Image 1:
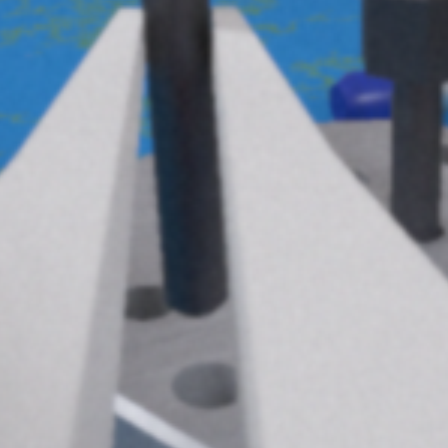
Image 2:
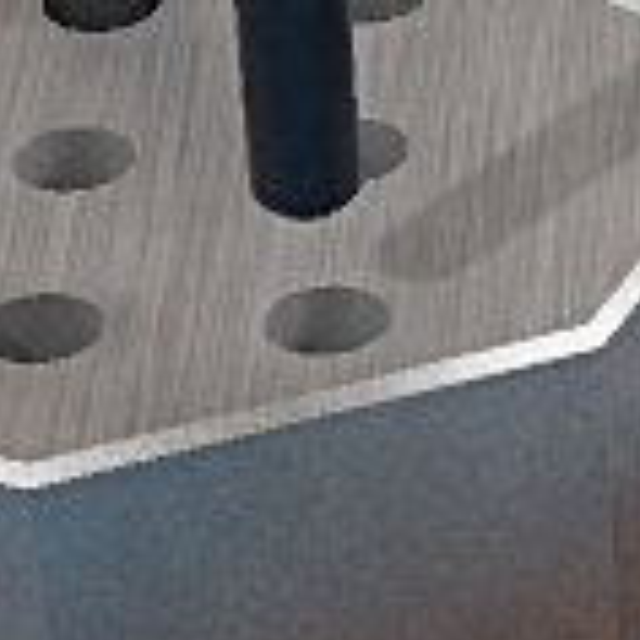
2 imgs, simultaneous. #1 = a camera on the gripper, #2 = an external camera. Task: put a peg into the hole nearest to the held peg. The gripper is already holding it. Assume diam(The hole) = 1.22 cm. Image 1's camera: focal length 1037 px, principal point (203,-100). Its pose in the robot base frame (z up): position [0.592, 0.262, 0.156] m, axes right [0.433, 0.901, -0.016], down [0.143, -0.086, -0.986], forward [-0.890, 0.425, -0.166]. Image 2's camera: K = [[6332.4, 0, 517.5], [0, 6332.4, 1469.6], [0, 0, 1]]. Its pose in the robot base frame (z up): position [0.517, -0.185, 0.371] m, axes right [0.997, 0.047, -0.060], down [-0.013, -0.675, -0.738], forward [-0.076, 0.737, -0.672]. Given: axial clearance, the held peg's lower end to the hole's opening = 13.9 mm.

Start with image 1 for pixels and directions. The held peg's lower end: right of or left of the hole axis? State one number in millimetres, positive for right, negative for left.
-1.7

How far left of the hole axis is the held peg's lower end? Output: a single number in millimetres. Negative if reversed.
1.7

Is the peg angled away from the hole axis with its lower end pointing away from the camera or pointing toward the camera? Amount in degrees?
away, 3 degrees

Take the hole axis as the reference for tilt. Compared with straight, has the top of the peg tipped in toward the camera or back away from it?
It has tipped 3 degrees in toward the camera.

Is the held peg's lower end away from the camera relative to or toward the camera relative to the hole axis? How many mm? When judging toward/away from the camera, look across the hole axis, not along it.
toward, 0.1 mm

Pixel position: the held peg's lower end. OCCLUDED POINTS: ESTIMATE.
(197,305)

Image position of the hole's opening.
(209,384)

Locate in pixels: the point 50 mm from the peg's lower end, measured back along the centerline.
(175,5)

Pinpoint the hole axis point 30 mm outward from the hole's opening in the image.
(206,210)

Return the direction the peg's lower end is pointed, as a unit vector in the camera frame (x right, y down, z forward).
[0.06, 0.98, 0.21]

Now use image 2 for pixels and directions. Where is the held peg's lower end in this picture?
(307,200)

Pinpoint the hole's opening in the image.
(326,320)

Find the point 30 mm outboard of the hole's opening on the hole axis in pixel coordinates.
(300,37)

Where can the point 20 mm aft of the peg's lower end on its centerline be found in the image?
(293,14)

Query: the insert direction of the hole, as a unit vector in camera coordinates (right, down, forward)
[0.06, 0.74, 0.67]

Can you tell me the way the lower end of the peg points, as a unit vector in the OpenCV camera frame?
[0.04, 0.69, 0.72]

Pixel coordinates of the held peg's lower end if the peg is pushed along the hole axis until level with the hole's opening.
(319,329)

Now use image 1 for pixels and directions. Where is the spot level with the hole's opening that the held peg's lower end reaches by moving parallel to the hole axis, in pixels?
(198,385)

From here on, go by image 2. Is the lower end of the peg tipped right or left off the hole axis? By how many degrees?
left, 1 degree
